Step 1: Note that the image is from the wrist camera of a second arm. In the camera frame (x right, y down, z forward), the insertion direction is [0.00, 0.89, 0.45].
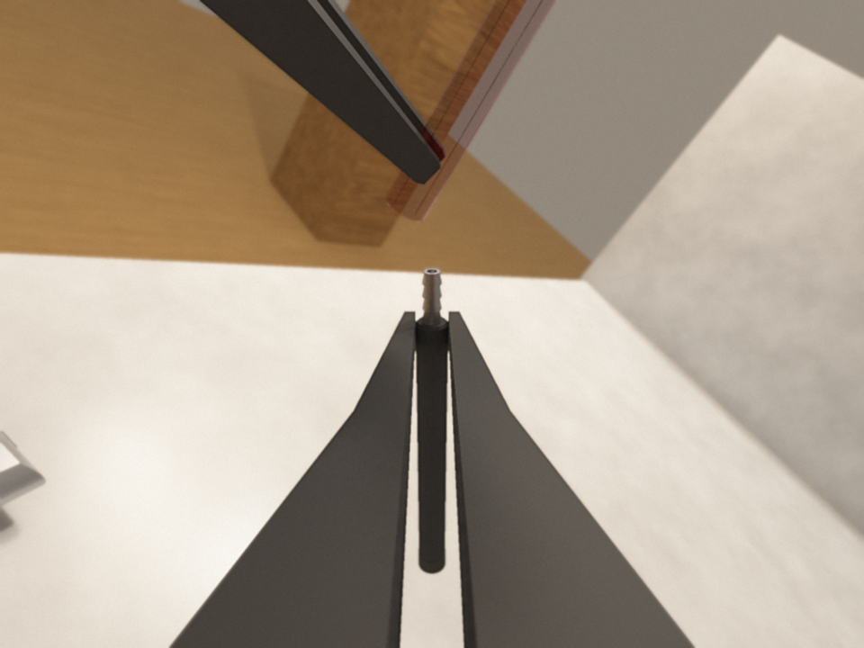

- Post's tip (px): (431, 271)
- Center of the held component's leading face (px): (404, 209)
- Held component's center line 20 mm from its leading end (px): (454, 122)
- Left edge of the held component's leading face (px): (384, 199)
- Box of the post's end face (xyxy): [423, 268, 440, 274]
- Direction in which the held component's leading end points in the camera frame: [-0.50, 0.74, 0.44]
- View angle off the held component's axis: 72 degrees
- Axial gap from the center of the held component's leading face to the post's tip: 13 mm
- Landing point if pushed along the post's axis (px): (405, 270)
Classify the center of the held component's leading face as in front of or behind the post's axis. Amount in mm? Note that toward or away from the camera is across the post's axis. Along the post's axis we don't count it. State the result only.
1 mm behind
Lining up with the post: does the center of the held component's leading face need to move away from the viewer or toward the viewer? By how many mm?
1 mm toward
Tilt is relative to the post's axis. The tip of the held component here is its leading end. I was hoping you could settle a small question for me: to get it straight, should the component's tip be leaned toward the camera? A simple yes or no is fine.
Yes
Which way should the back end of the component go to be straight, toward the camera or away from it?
Away from the camera, by 5°.
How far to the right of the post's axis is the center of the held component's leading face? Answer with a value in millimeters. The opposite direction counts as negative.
-6
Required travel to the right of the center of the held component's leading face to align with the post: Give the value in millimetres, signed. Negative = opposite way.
+6
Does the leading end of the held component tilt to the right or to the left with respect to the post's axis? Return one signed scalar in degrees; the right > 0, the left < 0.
-30
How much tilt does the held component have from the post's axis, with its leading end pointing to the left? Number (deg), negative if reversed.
+30
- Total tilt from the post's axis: 31 degrees
